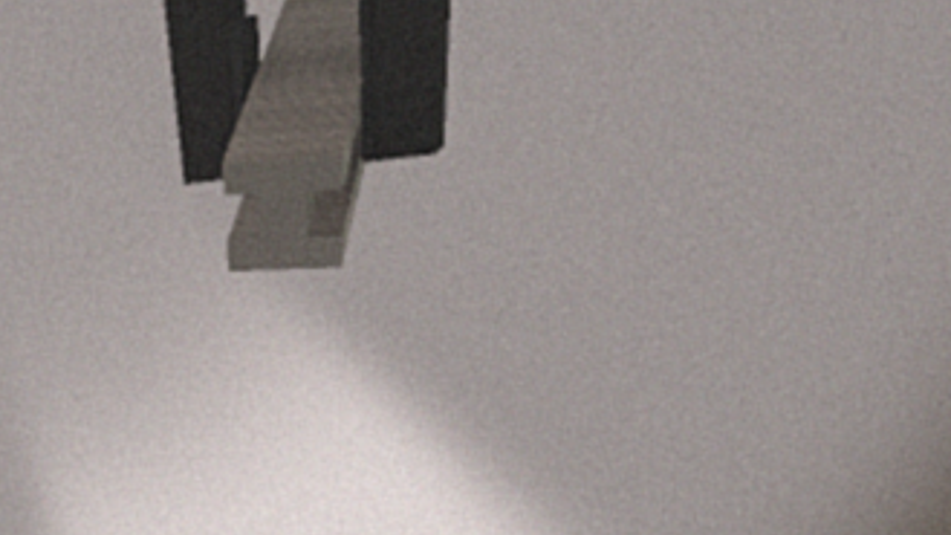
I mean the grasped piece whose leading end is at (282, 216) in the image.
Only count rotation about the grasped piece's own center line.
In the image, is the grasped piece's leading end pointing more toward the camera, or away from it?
toward
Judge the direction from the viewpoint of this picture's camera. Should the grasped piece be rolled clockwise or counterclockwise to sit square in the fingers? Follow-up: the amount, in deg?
5 degrees counterclockwise
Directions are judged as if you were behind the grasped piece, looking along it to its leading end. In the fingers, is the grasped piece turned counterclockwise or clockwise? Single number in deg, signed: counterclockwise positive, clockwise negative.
+5
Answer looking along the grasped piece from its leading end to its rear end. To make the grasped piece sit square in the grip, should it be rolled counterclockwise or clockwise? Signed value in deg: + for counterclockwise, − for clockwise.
+5
